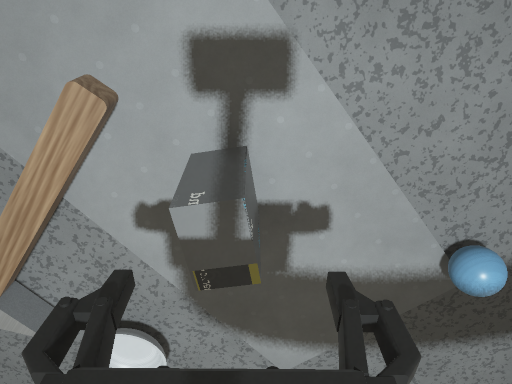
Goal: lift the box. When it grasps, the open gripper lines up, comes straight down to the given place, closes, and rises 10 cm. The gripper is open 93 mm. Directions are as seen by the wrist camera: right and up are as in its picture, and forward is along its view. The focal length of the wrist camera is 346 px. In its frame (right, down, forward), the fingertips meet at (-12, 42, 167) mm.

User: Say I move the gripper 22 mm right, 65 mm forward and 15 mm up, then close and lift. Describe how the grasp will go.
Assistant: A finger hits the box on the way in.

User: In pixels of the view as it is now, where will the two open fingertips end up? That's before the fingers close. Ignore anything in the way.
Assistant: (200, 230) and (339, 232)

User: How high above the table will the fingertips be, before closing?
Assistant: 56 mm
